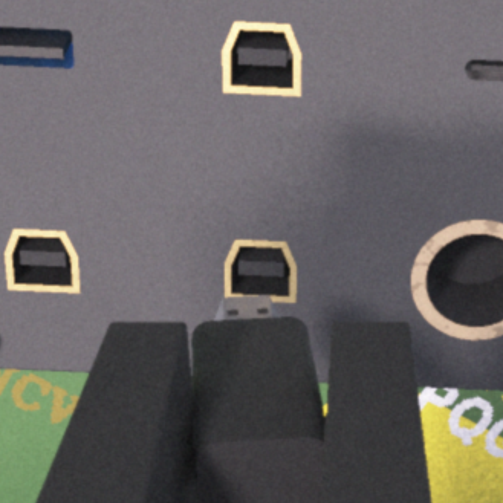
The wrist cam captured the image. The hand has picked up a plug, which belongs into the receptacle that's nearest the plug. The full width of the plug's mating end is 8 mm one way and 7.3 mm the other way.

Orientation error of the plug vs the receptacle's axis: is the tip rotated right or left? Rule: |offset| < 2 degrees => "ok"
Left
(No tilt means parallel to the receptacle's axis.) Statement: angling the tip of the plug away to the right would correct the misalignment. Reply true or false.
true
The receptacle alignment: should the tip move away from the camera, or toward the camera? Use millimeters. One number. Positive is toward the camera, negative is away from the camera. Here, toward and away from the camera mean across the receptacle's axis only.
-9
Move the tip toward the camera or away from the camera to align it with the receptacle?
Away
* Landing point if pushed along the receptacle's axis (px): [265, 210]
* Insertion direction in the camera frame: [0.00, -0.54, 0.84]
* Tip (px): [247, 323]
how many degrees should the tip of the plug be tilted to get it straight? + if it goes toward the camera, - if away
+8°
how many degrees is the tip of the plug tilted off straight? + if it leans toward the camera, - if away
-8°
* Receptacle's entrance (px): [260, 271]
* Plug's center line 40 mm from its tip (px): [262, 469]
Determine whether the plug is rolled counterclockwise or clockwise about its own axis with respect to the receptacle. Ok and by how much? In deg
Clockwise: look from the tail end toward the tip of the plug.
Counterclockwise, 3 degrees
